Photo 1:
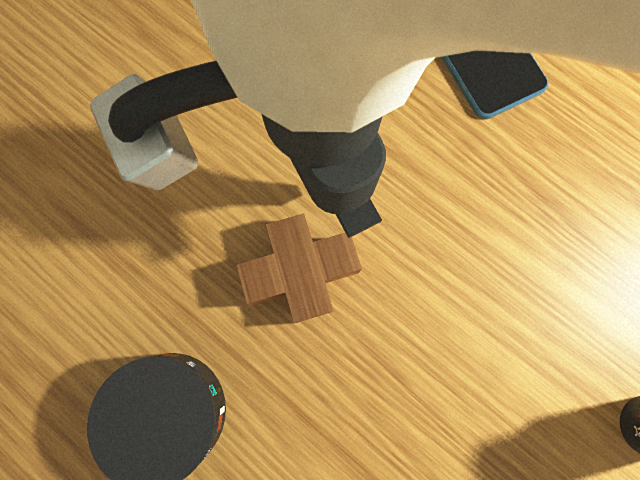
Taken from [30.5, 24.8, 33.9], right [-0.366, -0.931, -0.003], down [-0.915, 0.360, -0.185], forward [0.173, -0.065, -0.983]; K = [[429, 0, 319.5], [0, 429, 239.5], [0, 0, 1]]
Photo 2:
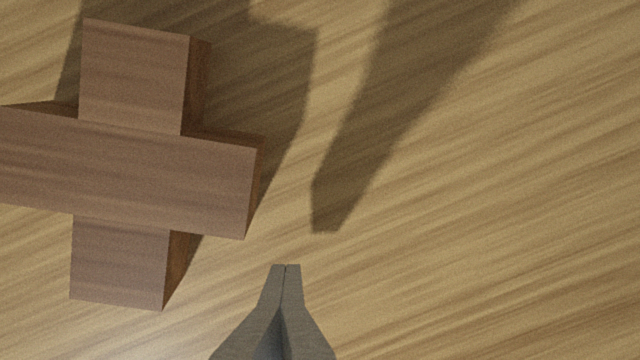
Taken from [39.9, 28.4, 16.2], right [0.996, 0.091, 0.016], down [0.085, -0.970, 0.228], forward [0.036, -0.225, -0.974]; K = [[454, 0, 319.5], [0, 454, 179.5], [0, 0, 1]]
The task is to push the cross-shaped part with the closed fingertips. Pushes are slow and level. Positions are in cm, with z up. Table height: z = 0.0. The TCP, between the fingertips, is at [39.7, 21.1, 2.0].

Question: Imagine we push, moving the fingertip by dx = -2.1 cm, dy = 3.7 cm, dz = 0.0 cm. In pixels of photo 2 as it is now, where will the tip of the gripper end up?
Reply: [230, 179]

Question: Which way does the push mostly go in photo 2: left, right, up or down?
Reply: up

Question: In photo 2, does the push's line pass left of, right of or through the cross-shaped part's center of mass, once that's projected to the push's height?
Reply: Right of it

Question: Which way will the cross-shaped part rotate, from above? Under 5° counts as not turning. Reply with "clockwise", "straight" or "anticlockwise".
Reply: anticlockwise
